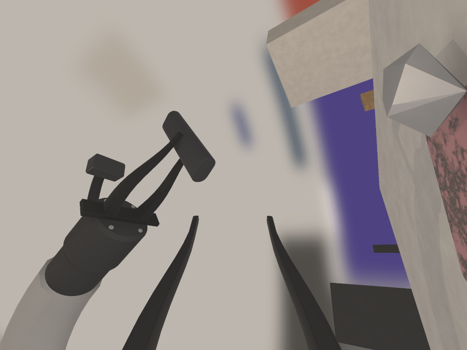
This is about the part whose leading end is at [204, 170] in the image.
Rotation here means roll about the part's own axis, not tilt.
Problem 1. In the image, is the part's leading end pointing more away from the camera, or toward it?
Toward
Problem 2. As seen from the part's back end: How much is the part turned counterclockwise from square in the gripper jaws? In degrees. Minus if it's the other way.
-12.9
